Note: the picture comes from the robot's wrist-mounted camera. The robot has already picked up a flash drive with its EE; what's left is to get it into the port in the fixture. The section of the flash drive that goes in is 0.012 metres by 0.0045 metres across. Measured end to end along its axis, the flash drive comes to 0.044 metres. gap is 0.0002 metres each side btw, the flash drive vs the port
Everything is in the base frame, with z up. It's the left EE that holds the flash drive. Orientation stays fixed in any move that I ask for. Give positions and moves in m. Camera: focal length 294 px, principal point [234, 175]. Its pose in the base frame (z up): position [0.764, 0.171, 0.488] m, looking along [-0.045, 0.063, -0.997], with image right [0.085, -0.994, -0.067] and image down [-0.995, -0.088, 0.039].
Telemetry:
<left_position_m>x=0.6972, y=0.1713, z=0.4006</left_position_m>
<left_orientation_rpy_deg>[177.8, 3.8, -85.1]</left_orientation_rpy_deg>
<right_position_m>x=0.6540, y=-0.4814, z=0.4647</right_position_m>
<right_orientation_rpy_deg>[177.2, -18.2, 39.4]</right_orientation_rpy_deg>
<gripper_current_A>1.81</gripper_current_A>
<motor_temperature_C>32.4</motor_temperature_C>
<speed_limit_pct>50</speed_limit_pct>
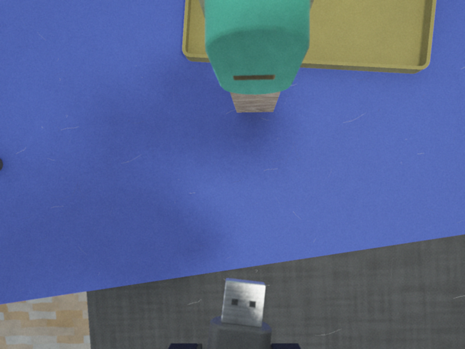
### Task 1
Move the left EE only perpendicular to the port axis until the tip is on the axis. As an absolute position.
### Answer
x=0.6974, y=0.1687, z=0.3996

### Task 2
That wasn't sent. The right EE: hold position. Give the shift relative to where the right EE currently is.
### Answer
x=0.0000, y=0.0000, z=0.0000
